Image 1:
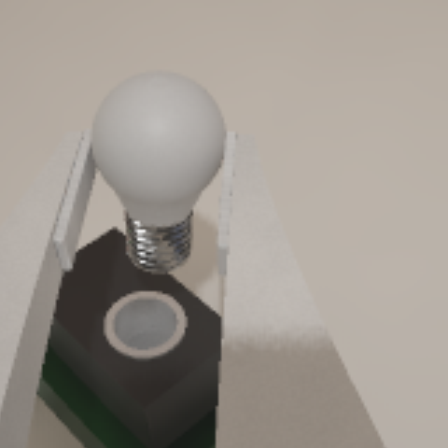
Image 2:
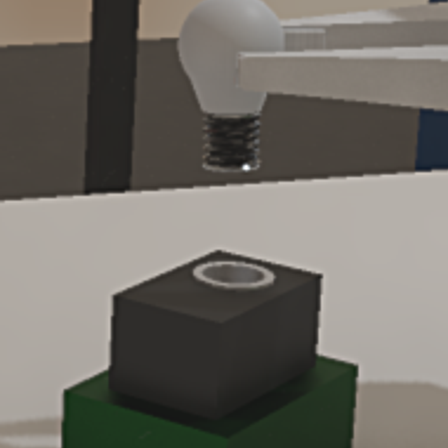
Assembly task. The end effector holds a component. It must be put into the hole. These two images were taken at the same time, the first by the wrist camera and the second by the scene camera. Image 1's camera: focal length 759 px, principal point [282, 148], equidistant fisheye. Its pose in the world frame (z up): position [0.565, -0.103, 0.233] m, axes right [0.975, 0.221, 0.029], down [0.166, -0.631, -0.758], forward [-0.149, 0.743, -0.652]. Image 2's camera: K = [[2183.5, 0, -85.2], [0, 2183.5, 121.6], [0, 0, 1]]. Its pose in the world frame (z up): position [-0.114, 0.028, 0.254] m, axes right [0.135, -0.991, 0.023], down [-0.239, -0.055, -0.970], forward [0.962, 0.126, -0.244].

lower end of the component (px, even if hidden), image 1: [159, 250]
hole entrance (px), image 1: [145, 323]
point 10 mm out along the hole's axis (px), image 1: [141, 301]
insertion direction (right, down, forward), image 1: [-0.03, 0.76, 0.65]
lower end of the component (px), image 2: [231, 166]
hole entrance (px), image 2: [233, 274]
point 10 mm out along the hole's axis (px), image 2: [235, 241]
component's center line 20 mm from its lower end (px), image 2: [231, 99]
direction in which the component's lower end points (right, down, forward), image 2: [0.03, 0.98, 0.17]
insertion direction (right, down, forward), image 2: [-0.02, 0.97, 0.24]
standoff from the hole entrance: 31 mm
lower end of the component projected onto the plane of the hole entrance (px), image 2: [225, 267]
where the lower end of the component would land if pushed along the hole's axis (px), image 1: [169, 321]

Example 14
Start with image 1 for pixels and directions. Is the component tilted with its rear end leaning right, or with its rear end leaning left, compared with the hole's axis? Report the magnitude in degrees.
5 degrees right

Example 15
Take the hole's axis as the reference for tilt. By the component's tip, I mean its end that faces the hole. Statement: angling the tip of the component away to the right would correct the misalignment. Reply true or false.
true

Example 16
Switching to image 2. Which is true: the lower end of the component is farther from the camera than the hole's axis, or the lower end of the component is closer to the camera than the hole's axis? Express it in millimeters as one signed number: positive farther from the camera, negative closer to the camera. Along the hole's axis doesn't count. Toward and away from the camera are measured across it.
+6

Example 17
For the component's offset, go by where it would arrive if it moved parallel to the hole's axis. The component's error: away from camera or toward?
Away from the camera.
